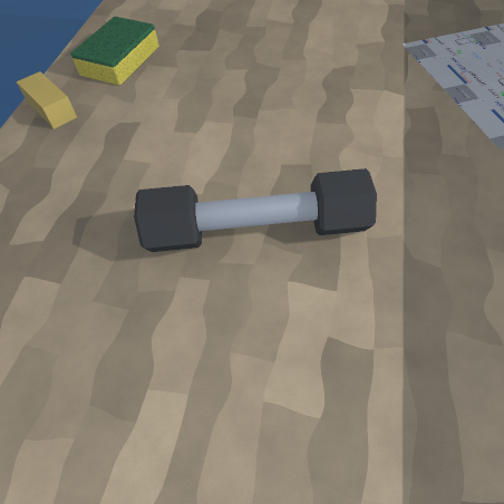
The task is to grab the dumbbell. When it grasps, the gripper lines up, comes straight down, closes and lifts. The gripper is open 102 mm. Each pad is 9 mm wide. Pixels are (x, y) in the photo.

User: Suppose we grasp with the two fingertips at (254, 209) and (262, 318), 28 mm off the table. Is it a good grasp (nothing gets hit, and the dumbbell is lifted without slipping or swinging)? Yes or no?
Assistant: No
